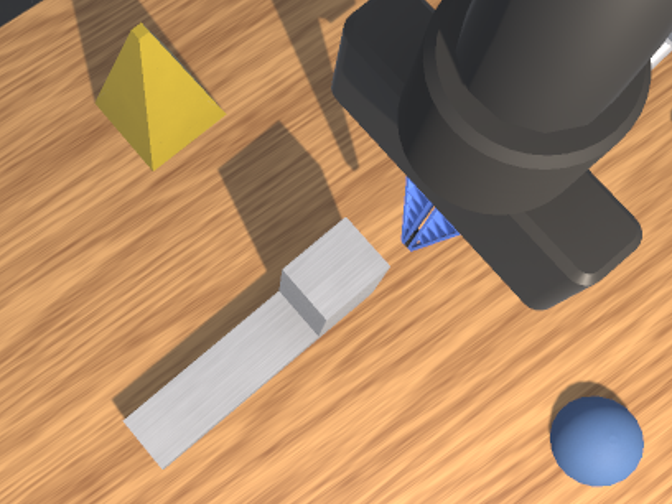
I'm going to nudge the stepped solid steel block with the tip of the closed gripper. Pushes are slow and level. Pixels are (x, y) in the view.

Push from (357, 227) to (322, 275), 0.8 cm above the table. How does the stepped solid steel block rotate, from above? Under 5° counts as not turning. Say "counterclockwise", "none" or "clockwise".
none
